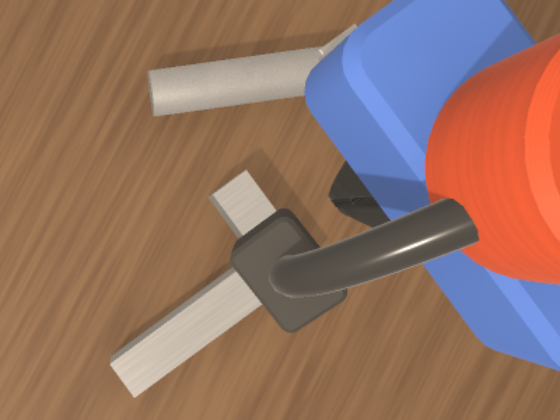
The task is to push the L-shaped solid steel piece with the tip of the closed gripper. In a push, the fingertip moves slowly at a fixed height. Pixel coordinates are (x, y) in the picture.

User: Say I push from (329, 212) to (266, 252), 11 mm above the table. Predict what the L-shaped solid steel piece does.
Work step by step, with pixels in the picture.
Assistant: In the picture, it goes mostly left.
The center of mass is at (219, 287).
The push's line passes through the center of mass.
Pushing left, through the center of mass, slides it with almost no turn.
Answer: It slides along with almost no turn.
